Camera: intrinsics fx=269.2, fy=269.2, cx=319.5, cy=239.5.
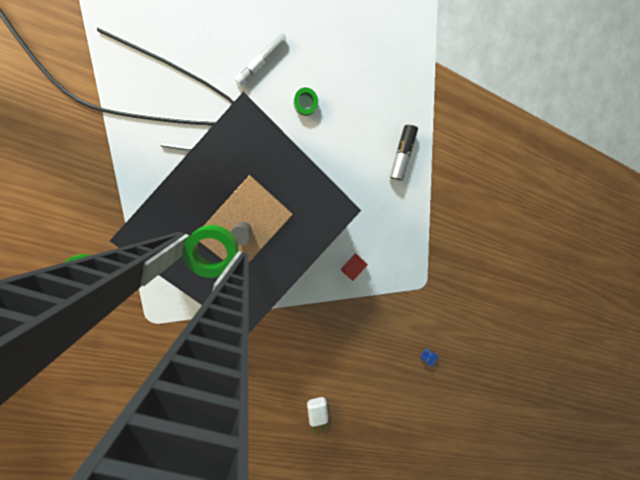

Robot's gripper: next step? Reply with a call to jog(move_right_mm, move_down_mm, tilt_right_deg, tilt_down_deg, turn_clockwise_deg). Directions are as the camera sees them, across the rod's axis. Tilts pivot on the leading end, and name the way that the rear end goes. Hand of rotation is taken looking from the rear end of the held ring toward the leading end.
jog(10.2, 1.6, 1, -4, 0)
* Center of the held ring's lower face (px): (213, 248)
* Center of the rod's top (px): (239, 236)
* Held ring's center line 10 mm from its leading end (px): (210, 253)
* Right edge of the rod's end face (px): (249, 235)
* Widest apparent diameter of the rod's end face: 20 px
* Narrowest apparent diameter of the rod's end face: 19 px
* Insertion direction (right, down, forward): [-0.19, -0.20, 0.96]
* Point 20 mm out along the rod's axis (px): (236, 241)
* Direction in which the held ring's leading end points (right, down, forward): [-0.17, -0.27, 0.95]

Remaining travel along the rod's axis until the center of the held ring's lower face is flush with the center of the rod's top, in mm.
Can't tell exactly when looking along the axis: about 33 to 55 mm. A side view would help.
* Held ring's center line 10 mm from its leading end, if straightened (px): (210, 252)
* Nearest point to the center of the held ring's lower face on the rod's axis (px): (232, 249)
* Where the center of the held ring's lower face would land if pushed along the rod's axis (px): (224, 234)
